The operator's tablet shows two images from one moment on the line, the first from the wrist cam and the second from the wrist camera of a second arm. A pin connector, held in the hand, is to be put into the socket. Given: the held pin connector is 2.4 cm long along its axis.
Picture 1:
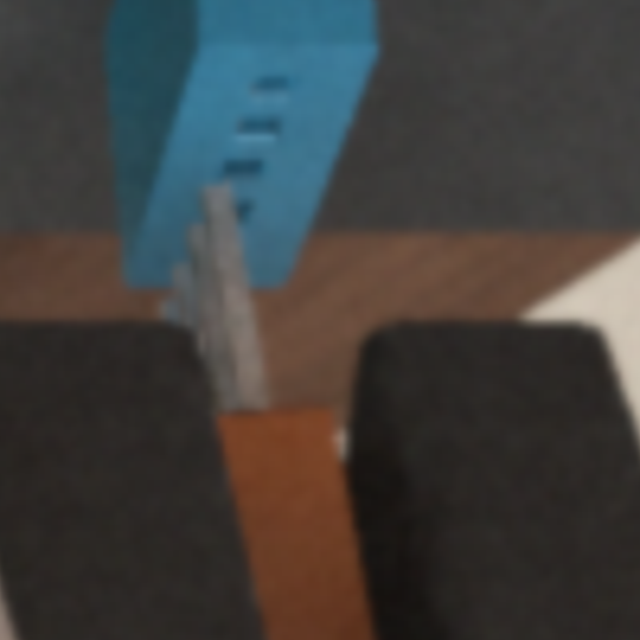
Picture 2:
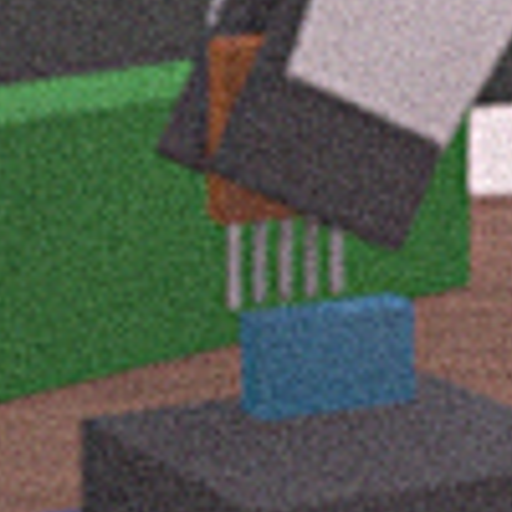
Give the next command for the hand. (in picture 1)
Swing the pin connector's back end 4° to the left, pivoting on its tip. Move the pin connector 1.9 mm to the right and 3.6 mm toward the viewer. Then slide it straight in.
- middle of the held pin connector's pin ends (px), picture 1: (187, 266)
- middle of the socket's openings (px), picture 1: (244, 171)
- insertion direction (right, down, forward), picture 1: [0.00, -0.90, 0.43]
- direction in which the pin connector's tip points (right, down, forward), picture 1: [-0.08, -0.91, 0.41]
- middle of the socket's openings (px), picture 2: (328, 308)
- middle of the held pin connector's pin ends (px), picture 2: (283, 298)
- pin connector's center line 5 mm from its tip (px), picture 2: (284, 243)
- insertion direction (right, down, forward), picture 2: [0.00, 1.00, -0.01]
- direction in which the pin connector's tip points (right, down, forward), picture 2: [-0.03, 1.00, 0.07]
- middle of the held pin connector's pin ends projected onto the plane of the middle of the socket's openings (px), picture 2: (283, 311)
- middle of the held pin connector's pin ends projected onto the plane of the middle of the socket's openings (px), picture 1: (184, 232)
